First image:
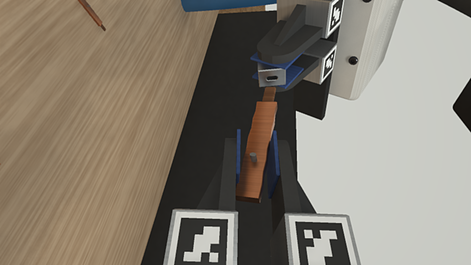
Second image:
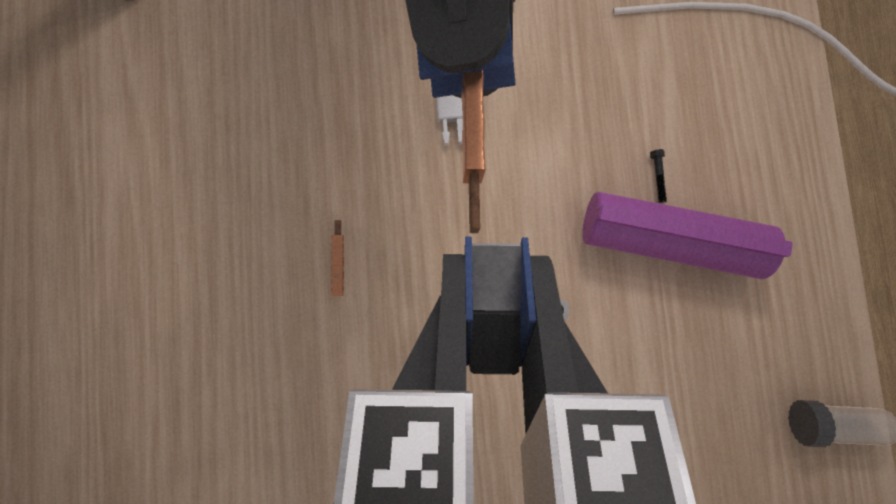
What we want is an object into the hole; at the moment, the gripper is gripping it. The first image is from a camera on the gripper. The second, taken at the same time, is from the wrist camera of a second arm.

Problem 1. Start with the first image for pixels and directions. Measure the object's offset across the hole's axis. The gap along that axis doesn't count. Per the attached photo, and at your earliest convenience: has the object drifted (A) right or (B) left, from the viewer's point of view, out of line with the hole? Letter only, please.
B

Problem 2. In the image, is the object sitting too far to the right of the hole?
No

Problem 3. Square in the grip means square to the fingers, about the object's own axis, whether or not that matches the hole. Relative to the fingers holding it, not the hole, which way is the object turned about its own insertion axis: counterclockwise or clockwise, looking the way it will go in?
Counterclockwise

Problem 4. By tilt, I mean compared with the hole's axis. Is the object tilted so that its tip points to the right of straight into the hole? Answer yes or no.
yes

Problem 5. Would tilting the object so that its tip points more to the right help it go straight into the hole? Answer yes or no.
no

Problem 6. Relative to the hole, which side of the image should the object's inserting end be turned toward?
Left

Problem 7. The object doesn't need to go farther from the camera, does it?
No, it doesn't.

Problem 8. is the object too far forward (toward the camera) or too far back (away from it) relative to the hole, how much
too far back, 3.6 mm
